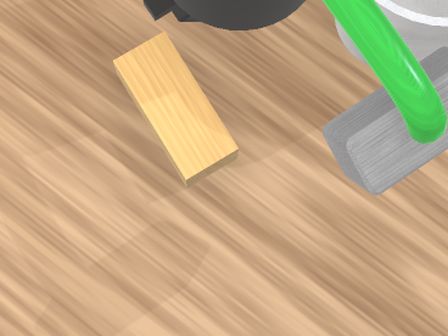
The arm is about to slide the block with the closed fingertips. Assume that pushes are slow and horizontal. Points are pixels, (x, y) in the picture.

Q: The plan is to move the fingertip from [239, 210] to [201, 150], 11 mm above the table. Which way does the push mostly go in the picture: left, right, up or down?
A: up

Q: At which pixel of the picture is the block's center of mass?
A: [175, 110]

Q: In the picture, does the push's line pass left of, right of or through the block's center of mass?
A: Through it

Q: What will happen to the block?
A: It slides along with almost no turn.
